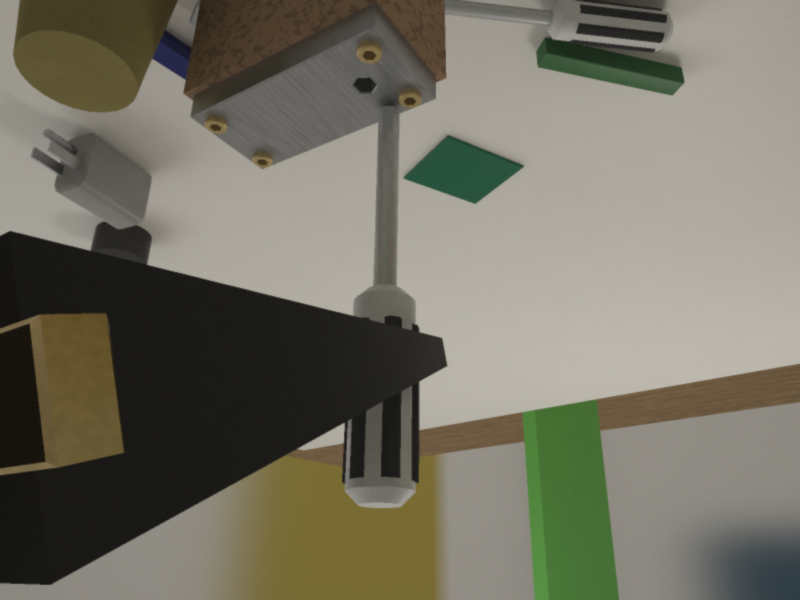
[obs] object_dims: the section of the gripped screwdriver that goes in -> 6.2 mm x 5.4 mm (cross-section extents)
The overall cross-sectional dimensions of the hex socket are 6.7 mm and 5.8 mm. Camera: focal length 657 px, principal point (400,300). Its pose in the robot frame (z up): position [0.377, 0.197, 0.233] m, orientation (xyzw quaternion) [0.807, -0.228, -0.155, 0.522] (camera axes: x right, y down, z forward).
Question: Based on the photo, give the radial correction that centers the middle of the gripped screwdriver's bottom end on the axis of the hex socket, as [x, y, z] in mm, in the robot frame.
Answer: [-0.9, 11.2, 0.0]
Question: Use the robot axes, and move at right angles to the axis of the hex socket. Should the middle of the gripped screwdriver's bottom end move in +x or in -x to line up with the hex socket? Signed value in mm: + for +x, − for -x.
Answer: -0.9
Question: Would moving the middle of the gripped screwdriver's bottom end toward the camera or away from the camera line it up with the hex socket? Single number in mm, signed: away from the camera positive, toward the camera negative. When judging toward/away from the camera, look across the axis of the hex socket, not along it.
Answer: -8.6
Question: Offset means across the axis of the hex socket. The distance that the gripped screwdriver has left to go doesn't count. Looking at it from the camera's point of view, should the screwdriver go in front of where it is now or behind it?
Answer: front
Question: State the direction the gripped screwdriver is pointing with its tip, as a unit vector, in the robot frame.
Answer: [0.00, 0.00, -1.00]
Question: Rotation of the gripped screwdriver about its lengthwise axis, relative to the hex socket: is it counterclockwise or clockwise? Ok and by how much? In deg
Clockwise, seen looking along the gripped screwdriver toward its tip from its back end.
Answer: 2.0 deg counterclockwise
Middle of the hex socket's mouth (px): (364,86)
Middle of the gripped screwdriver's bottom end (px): (389,111)
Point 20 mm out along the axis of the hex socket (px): (362,144)
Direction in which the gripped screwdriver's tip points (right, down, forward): [0.01, -0.91, 0.41]
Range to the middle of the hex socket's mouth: 19.5 cm
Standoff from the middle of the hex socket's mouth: 1.2 mm
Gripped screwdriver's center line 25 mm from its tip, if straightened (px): (387,182)
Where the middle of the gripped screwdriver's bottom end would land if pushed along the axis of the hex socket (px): (389,107)
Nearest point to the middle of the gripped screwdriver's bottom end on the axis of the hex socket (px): (364,89)
